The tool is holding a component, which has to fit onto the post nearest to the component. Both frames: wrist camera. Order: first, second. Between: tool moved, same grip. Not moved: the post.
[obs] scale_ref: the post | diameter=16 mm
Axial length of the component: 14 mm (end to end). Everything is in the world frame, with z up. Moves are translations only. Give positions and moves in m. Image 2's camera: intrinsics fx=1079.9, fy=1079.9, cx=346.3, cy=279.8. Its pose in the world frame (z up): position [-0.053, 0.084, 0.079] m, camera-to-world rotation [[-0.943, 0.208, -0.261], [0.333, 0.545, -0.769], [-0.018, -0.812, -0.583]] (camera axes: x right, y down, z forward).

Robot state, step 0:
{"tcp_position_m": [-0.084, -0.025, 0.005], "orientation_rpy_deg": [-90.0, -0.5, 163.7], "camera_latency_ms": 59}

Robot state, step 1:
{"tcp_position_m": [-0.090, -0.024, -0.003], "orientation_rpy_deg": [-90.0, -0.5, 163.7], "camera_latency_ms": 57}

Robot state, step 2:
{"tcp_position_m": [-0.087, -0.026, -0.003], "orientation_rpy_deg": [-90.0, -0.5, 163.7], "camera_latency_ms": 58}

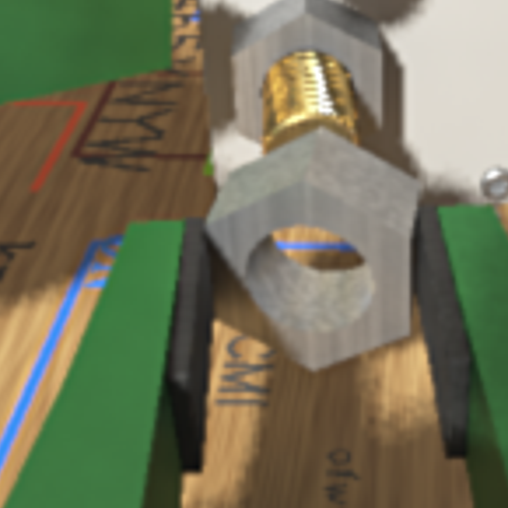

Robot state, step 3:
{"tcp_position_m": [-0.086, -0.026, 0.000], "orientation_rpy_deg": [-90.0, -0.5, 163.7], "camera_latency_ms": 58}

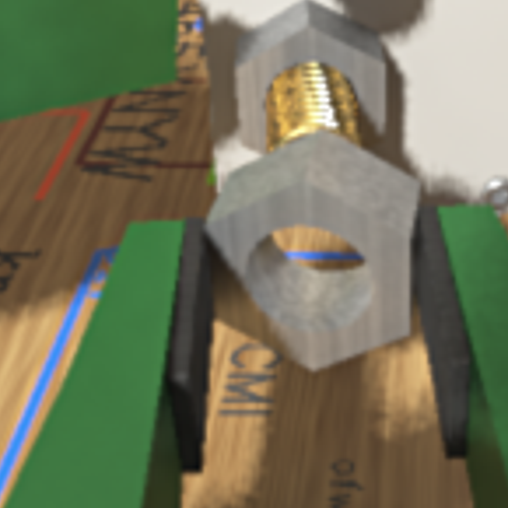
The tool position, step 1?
[-0.090, -0.024, -0.003]
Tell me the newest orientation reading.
[-90.0, -0.5, 163.7]
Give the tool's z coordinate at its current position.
0.000
